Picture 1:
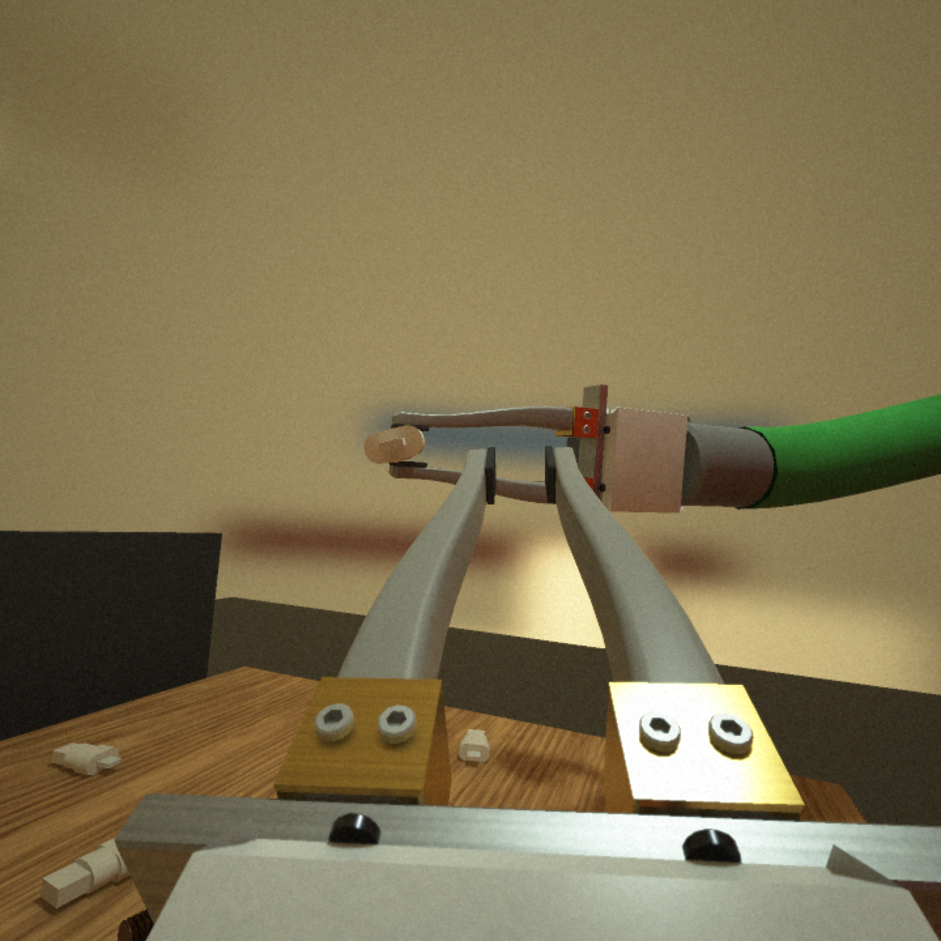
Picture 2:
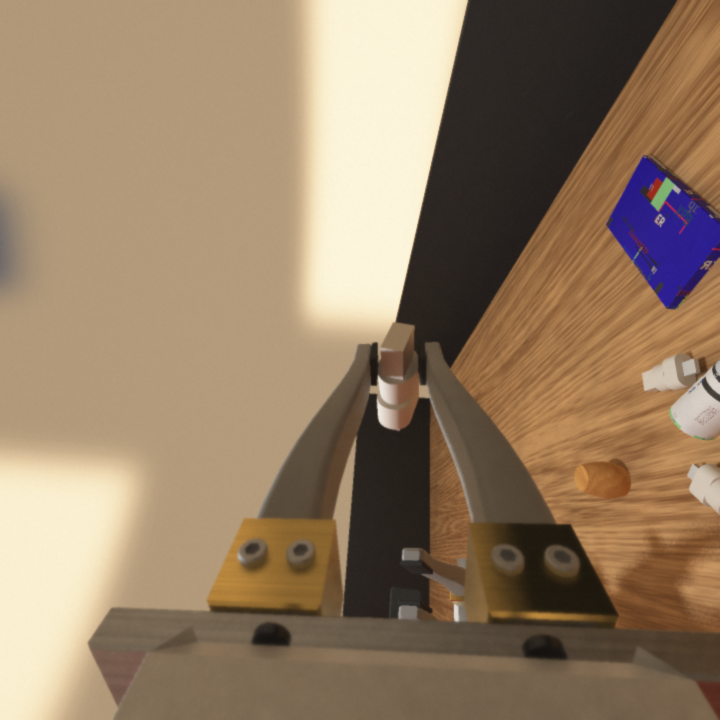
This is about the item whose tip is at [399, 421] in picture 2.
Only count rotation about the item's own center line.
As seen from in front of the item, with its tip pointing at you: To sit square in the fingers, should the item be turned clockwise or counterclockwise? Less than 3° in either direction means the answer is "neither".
Clockwise
